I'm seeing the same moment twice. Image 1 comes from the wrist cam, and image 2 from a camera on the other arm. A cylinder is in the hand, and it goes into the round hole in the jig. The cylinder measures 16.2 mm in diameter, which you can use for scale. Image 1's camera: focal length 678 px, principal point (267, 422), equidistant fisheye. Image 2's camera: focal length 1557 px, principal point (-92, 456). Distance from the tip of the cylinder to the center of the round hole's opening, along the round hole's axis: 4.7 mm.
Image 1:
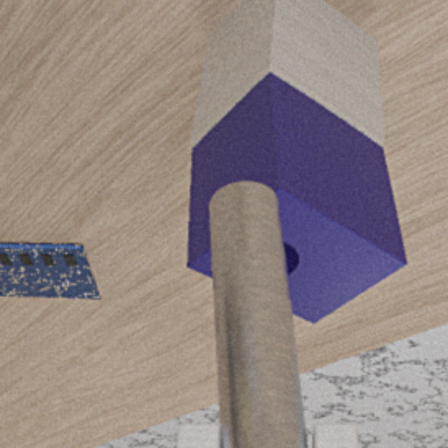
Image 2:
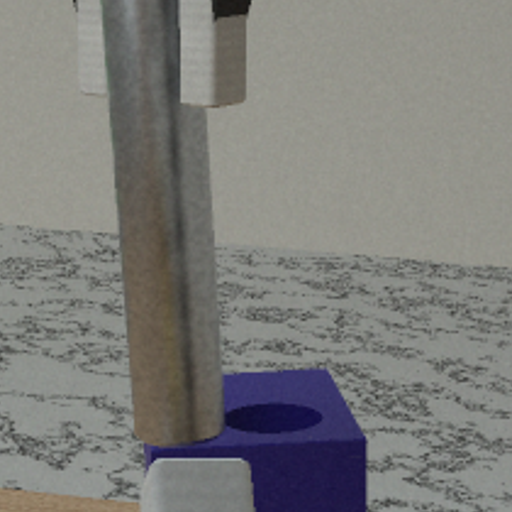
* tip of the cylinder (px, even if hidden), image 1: (243, 202)
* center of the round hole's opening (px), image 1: (265, 261)
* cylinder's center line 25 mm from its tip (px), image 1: (250, 285)
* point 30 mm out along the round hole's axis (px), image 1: (269, 354)
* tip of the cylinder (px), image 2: (180, 435)
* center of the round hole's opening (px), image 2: (271, 417)
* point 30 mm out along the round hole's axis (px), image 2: (269, 263)
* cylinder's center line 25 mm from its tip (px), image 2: (170, 297)
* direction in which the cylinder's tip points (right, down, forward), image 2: [0.12, 0.95, 0.29]
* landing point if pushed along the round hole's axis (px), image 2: (181, 460)
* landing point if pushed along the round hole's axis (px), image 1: (243, 188)

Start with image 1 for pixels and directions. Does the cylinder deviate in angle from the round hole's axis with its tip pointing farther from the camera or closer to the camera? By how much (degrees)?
0 deg

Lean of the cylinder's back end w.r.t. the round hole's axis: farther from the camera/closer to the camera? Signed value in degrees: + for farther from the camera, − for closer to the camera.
0

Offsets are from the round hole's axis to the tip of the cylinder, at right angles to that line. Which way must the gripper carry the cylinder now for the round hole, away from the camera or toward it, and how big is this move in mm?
Away from the camera, 28.3 mm.

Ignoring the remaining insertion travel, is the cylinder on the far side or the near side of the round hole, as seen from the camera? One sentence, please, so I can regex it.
It is on the near side.

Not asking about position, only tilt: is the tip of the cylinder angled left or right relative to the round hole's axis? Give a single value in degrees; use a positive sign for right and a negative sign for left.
-2

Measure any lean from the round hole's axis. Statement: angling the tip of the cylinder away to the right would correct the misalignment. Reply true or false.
true

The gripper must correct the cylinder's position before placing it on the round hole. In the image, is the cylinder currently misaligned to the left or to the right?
To the left

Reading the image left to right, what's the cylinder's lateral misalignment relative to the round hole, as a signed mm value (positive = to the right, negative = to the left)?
-4.8 mm

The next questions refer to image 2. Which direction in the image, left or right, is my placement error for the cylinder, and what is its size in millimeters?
Left, 16.7 mm

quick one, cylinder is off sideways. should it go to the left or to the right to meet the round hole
to the right
